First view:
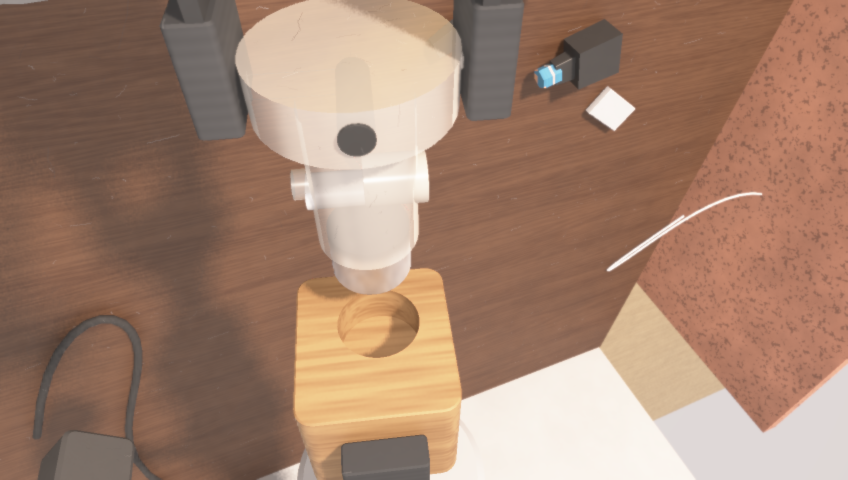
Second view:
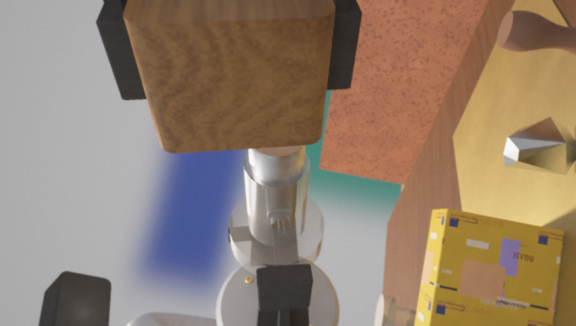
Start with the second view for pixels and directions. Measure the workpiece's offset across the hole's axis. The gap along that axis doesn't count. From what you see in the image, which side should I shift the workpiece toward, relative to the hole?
The left
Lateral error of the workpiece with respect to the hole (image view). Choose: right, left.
Right
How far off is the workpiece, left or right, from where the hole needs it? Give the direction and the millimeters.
6.8 mm right
